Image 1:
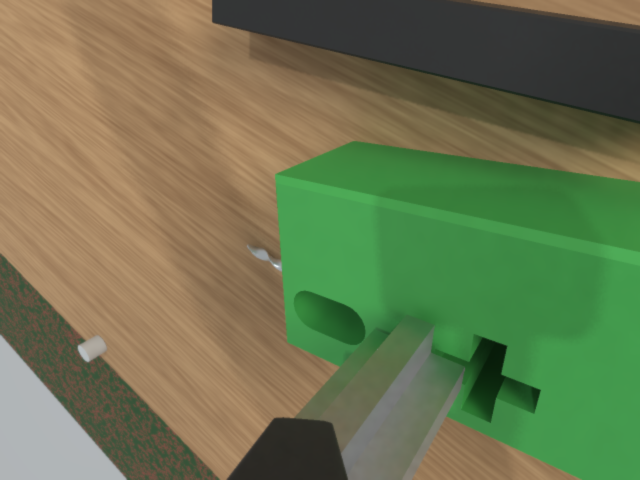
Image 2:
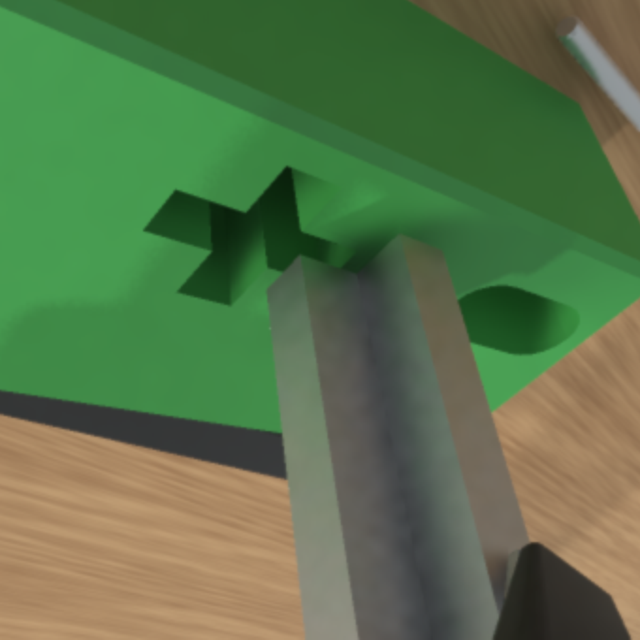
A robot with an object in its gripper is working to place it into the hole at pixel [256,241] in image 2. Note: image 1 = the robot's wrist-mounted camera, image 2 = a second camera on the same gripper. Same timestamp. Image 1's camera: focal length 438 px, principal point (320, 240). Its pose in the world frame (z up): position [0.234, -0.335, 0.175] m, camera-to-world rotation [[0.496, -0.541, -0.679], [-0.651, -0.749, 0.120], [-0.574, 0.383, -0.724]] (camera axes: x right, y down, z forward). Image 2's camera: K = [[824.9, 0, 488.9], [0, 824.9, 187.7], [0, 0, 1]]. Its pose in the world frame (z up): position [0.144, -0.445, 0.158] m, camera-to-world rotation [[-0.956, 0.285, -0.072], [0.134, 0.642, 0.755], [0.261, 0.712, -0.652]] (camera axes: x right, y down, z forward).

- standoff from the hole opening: 1.6 mm
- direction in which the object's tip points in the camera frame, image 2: [-0.27, -0.71, 0.65]
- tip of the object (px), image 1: (417, 355)

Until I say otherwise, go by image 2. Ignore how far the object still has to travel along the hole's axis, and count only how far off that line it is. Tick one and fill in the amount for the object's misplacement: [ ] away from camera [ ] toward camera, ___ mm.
Away from camera, 10.8 mm

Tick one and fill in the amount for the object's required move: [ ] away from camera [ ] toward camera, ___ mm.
Toward camera, 10.8 mm
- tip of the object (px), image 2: (360, 289)
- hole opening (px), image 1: (482, 379)
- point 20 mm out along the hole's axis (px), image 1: (452, 441)
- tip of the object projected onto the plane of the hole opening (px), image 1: (420, 351)
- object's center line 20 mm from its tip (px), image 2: (389, 430)
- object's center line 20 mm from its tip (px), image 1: (379, 408)
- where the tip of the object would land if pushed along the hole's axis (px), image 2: (358, 280)
